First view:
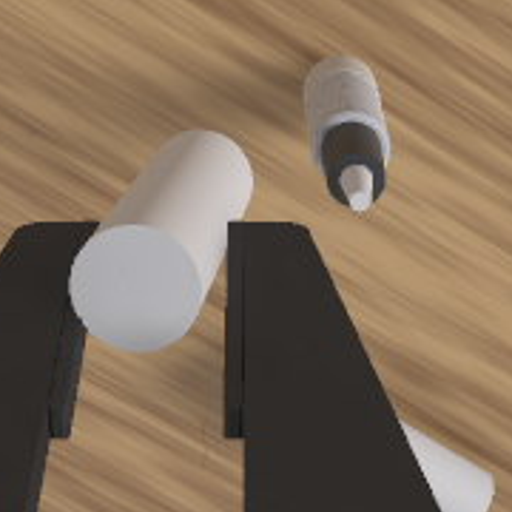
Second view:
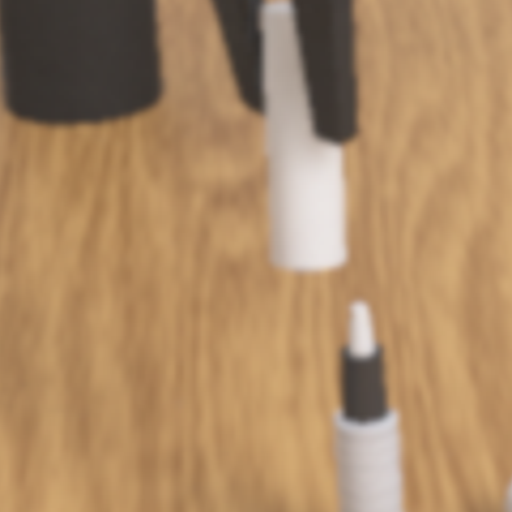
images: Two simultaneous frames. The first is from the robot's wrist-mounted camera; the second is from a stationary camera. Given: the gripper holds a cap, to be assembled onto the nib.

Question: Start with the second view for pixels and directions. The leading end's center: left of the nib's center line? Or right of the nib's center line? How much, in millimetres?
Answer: Left, 8.7 mm
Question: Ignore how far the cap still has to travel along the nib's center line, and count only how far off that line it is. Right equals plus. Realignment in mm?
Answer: 8.7 mm
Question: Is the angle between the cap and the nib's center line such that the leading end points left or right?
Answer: Left
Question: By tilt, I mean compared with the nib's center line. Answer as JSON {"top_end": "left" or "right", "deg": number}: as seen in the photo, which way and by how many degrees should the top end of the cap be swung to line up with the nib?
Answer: {"top_end": "left", "deg": 2}
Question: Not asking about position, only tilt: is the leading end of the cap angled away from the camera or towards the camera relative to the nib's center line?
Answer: Towards
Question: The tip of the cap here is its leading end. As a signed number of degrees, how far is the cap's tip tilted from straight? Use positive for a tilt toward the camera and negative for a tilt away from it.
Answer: +9°
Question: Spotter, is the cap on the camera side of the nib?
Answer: No
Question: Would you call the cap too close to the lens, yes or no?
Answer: No
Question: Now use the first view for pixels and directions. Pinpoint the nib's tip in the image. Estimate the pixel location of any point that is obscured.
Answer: [360, 201]
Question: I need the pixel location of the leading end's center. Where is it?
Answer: [201, 180]
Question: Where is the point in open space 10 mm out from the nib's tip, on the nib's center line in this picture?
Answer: [365, 229]
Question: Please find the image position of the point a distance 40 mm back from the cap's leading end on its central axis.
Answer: [147, 269]
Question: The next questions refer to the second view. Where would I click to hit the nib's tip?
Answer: [359, 306]
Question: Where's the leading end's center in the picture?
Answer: [308, 262]
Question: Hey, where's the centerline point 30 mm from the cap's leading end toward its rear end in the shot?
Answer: [302, 99]
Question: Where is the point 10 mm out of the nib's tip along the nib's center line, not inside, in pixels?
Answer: [356, 253]
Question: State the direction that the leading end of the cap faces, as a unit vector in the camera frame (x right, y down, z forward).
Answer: [0.03, 0.99, 0.15]
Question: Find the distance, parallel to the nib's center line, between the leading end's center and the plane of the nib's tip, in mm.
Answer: 1.4 mm
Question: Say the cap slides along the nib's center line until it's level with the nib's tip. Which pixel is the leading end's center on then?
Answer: [308, 269]
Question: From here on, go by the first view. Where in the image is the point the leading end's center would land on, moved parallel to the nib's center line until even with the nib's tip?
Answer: [201, 176]
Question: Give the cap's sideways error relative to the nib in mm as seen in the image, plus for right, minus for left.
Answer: -20.4 mm
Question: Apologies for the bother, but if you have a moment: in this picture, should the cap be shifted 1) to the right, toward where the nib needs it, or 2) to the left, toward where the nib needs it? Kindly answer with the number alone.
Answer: 1
